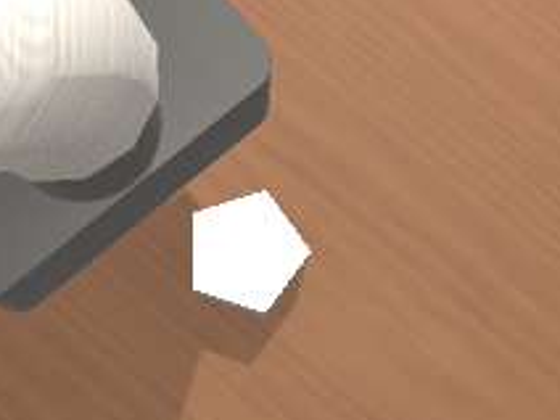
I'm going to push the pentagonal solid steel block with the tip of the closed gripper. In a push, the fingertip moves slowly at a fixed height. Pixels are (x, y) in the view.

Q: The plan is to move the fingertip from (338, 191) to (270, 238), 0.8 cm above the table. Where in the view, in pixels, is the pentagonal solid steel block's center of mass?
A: (245, 254)

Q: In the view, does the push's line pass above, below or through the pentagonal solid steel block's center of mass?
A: Through it

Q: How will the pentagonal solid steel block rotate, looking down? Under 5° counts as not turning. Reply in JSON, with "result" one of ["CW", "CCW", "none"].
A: {"result": "none"}
